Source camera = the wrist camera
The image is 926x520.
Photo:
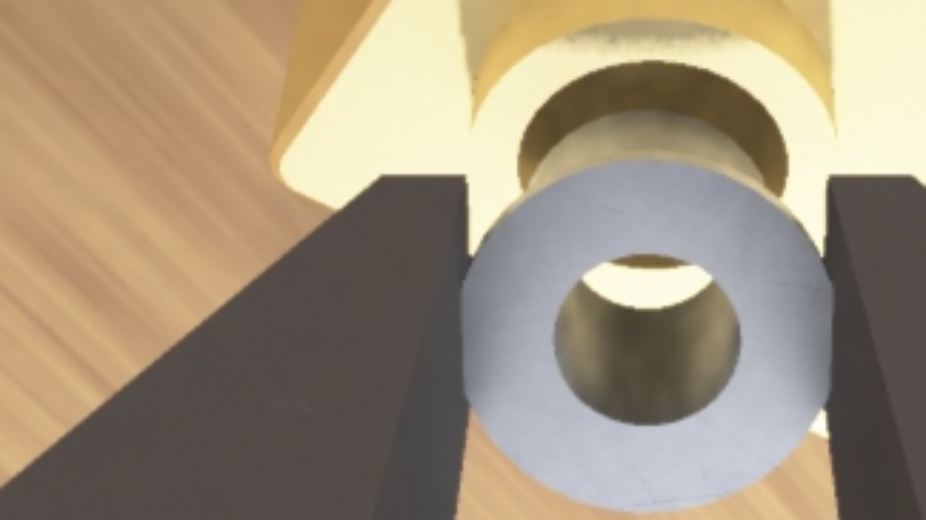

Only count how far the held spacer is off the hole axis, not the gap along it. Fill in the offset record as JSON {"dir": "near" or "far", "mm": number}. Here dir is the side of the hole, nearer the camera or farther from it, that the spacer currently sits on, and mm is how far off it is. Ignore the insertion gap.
{"dir": "far", "mm": 0.9}
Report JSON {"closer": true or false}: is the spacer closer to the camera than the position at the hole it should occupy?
{"closer": false}
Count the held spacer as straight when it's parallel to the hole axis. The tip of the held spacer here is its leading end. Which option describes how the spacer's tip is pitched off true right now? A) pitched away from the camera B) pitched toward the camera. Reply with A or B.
A
